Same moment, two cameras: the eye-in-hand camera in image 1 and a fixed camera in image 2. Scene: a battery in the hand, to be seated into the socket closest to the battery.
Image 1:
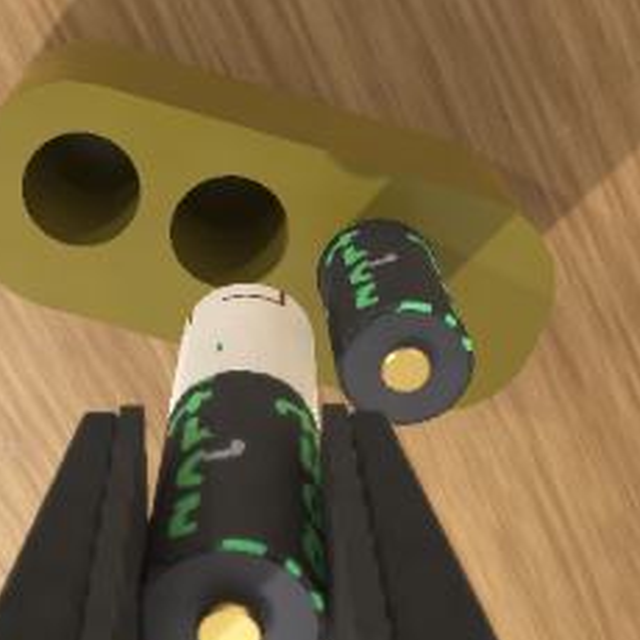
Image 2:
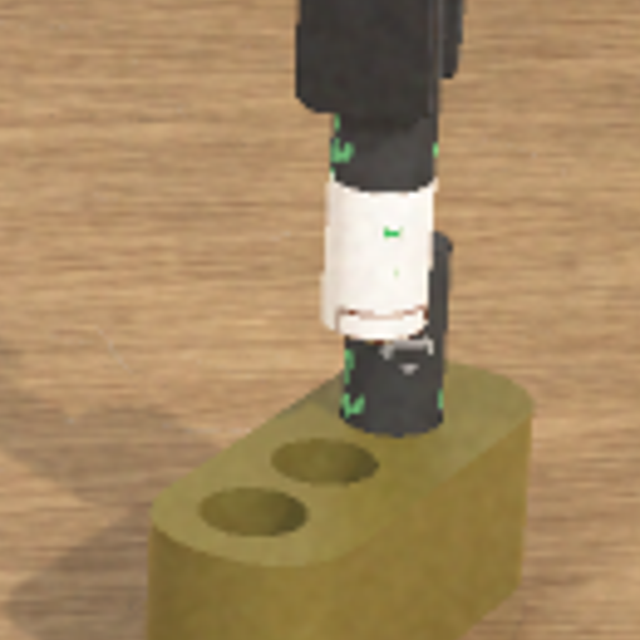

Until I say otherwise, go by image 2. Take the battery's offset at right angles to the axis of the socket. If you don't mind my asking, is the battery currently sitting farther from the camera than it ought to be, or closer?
farther
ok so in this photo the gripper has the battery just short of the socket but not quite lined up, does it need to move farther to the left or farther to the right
farther to the left
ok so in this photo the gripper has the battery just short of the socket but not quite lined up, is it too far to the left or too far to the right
too far to the right
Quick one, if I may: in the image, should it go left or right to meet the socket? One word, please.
left
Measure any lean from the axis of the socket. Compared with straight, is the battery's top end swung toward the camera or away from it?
The top end is swung toward the camera.
